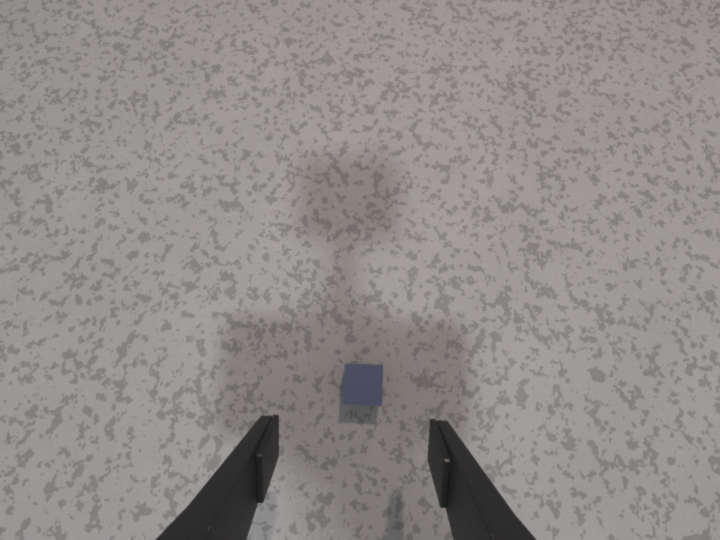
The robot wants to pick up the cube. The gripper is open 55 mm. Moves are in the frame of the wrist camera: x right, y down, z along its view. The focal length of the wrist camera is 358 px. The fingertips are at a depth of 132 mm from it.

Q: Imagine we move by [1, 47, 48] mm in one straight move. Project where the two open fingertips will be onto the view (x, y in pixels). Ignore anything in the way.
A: [303, 484] and [412, 487]

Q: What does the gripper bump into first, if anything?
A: Nothing
